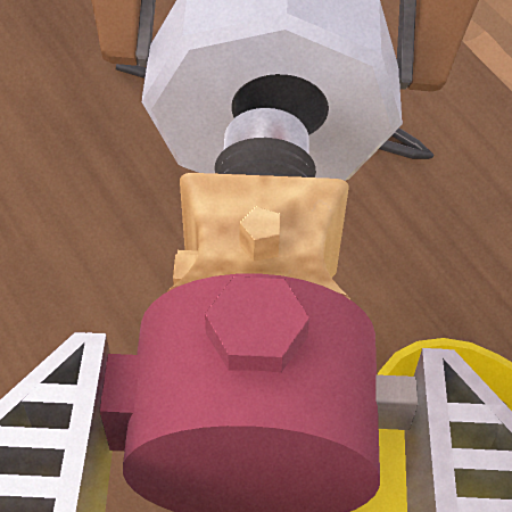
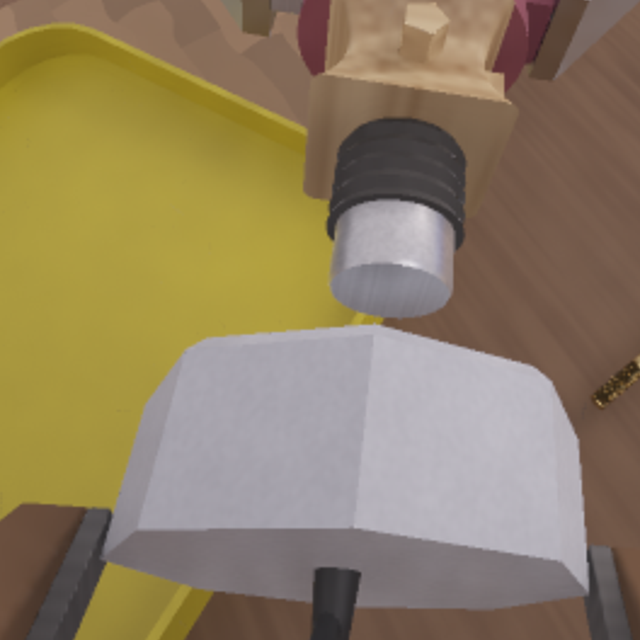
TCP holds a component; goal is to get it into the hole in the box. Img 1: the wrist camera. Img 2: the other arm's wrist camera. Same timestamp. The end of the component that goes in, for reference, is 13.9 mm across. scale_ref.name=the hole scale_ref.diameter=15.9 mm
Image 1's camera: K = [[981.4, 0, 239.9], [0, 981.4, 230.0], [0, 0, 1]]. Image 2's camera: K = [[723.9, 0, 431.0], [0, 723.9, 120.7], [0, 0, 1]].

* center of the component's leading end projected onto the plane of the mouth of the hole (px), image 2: [381, 383]
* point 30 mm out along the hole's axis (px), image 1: [274, 249]
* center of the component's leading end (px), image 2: [389, 292]
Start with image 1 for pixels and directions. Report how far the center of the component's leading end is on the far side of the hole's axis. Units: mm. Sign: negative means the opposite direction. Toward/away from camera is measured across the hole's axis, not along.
-4
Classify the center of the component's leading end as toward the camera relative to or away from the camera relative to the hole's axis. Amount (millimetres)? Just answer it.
toward, 4 mm
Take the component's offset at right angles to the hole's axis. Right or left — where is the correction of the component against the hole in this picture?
Right
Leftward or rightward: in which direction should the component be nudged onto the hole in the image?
Rightward
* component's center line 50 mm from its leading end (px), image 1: [253, 412]
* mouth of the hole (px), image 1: [279, 109]
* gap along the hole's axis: 10 mm
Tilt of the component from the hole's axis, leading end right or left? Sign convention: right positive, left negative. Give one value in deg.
0
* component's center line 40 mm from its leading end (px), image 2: [413, 40]
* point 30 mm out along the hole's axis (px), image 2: [383, 167]
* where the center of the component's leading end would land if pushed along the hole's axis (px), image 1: [268, 91]
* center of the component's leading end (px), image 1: [266, 135]
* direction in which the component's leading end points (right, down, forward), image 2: [-0.05, 0.77, -0.64]
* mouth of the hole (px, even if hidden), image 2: [357, 395]
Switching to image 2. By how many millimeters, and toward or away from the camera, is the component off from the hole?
4 mm toward the camera.
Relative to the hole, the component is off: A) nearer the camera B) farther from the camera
A
